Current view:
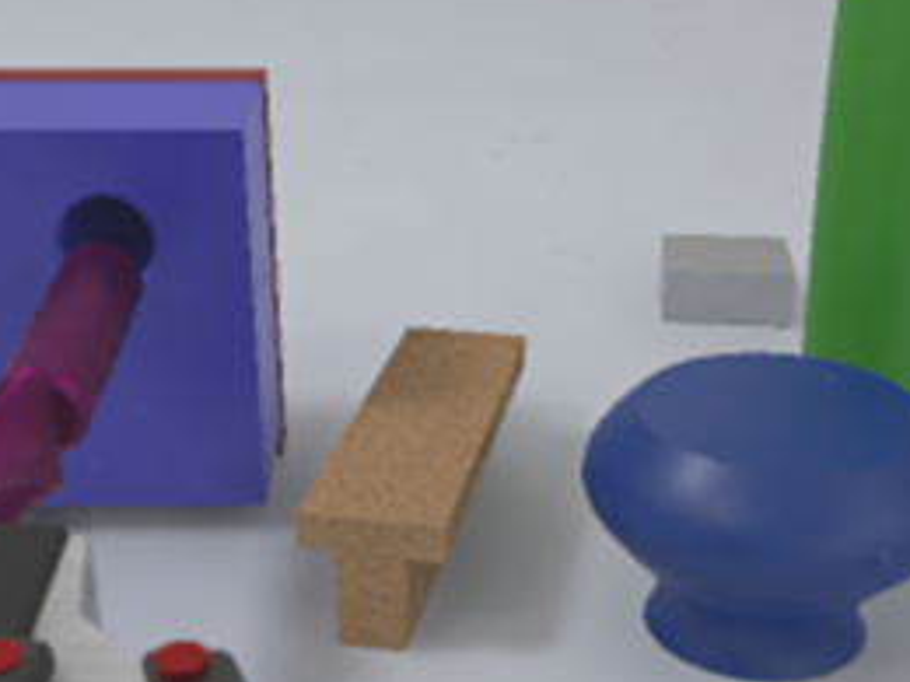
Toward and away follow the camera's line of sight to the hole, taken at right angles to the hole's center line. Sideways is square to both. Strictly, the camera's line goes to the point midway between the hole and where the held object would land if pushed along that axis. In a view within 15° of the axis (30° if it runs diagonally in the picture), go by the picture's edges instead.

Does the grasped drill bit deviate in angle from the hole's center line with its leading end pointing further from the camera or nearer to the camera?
Nearer

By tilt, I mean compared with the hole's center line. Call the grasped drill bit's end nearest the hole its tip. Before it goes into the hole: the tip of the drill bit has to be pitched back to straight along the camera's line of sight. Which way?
Away from the lens

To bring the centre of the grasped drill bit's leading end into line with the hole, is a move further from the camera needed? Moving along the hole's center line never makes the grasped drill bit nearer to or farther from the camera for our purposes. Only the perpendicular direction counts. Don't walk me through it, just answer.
No

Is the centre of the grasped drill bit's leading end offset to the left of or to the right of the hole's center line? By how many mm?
Right, 1.8 mm

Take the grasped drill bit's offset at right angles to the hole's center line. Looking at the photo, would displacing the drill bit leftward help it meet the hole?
Yes
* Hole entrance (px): (106, 243)
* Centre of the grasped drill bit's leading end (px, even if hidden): (103, 278)
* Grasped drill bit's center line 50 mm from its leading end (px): (27, 439)
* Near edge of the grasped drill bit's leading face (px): (117, 251)
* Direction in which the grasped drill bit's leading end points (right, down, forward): [0.00, -0.54, 0.84]
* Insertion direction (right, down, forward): [-0.01, -0.51, 0.86]
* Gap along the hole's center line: 5.4 mm
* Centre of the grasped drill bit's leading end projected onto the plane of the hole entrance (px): (109, 266)
